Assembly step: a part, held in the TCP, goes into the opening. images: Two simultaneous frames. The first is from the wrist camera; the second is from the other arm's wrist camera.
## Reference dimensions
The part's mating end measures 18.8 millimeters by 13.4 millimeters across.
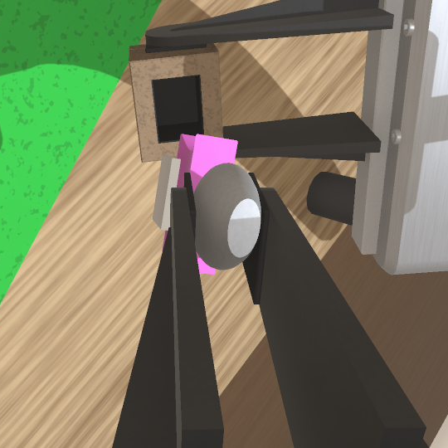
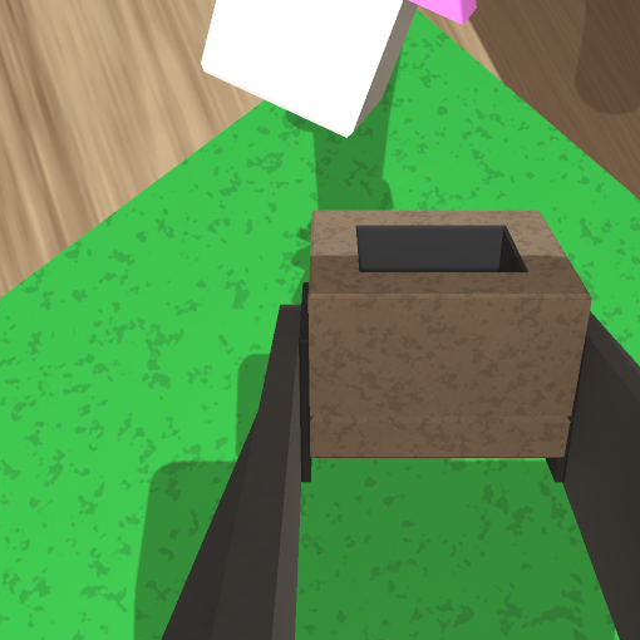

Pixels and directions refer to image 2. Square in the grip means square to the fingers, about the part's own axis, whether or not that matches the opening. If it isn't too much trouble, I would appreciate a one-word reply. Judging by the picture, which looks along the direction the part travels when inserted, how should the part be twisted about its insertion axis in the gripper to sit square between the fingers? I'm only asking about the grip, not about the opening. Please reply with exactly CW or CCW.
CCW
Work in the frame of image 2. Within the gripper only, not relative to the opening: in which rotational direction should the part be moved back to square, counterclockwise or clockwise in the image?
Counterclockwise
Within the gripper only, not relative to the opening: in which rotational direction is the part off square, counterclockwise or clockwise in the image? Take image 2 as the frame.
Clockwise
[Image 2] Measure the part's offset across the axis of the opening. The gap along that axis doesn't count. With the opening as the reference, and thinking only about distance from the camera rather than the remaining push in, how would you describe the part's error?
Further from the camera than the target
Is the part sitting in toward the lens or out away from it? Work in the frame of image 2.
out
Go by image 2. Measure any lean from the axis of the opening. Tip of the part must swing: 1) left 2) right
2
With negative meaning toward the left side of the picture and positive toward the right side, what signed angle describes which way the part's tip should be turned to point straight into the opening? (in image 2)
+19°
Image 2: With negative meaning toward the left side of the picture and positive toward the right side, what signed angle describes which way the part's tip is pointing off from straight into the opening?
-19°
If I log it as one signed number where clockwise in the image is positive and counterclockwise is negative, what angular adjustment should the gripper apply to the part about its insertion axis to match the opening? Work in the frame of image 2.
-17°
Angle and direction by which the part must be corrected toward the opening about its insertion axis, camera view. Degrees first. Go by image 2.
17° counterclockwise
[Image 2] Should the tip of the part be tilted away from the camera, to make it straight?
No
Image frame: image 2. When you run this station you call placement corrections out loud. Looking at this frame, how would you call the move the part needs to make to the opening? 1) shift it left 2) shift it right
2
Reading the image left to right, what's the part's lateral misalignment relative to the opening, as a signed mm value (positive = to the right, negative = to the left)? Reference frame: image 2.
-18 mm
